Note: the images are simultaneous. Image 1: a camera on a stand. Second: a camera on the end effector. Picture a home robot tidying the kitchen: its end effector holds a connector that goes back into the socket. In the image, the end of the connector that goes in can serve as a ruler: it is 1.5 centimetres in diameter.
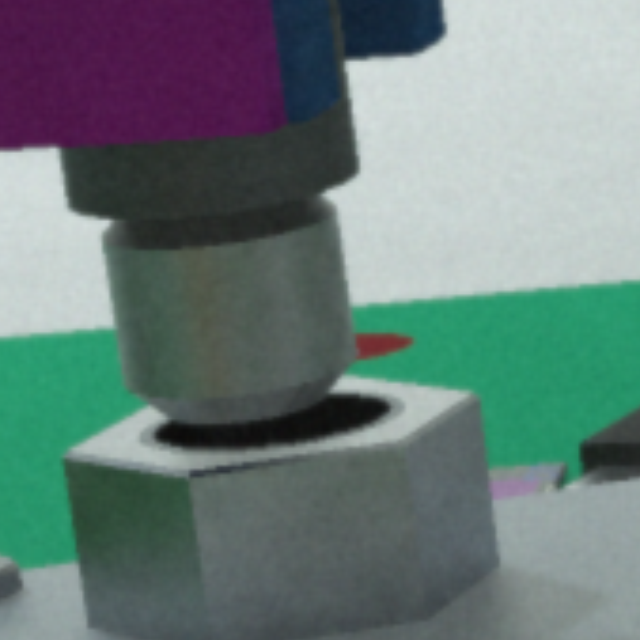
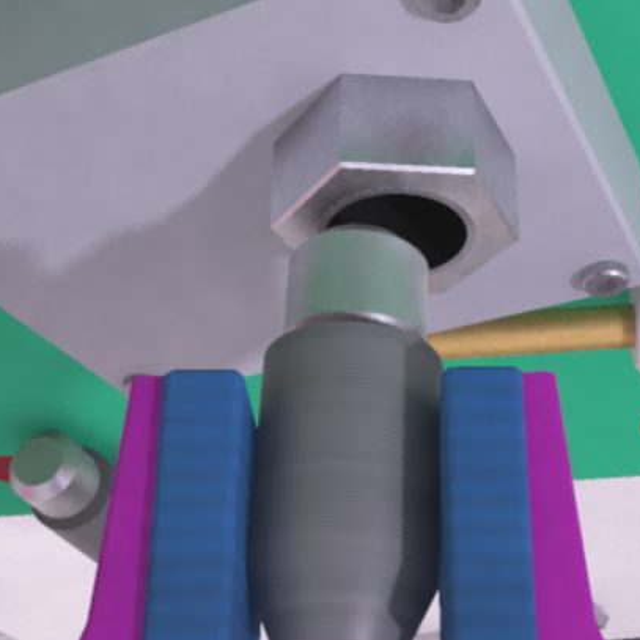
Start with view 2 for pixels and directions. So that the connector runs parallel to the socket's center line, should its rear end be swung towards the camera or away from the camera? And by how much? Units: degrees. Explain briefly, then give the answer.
If it were straight, the connector would be seen about 56° from end-on
It's seen about 57° from end-on
Its rear end leans 57 - 56 = 1° away from the camera, so its tip points towards the camera
Answer: 1° towards
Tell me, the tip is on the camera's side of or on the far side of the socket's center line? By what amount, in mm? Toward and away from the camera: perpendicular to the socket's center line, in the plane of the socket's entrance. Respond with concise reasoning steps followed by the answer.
View 2: tip at [359, 252], socket at [396, 236]
View 1: tip at [245, 402], socket at [272, 421]
Let g be the gap along the axis, d the offset away from view 2's camera, and s the offset to the right in view 2
s ≈ -4.0 mm
In view 2 it looks 1.7 mm out along the axis: 0.82 g + 0.57 d + 0.01 s = 1.7
In view 1 it looks -1.5 mm across the axis (right is positive): 0.94 d + 0.33 s = -1.5
Solving: g = 2.3 mm, d = -0.2 mm
Answer: 0.2 mm to the camera's side
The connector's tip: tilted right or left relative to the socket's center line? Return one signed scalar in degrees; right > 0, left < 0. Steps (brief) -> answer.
Tip at [359, 252]
30 mm back along its center line: [345, 511]
If it were straight, that would be at [357, 511]
The difference has a component of 12.0 px left
At about 10.26 px/mm, that's 12.0 / 10.26 = 1.2 mm
Its rear end leans asin(1.2 / 30) = 2° that way, so its tip points right
Answer: 2
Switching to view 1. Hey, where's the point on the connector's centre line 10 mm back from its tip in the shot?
[223, 249]
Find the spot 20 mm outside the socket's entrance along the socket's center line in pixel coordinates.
[230, 114]
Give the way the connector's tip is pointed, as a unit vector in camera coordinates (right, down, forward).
[0.10, 0.94, 0.33]
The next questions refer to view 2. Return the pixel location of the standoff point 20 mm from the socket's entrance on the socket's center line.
[397, 400]
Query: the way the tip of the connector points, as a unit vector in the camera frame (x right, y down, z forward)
[0.04, -0.91, 0.42]
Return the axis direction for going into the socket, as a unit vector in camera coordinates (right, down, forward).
[0.00, -0.91, 0.42]
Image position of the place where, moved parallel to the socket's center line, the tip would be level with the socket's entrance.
[359, 235]
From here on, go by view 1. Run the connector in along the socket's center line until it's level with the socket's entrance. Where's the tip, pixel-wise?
[250, 435]
